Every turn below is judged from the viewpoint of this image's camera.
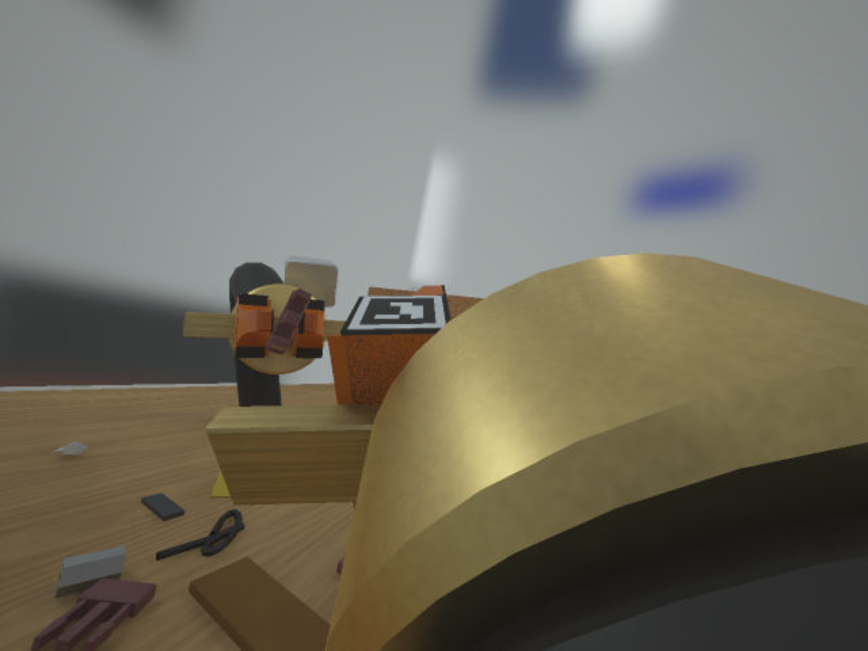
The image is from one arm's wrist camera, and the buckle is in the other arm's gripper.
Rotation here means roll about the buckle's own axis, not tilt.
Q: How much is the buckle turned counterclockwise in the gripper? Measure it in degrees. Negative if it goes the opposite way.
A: -21
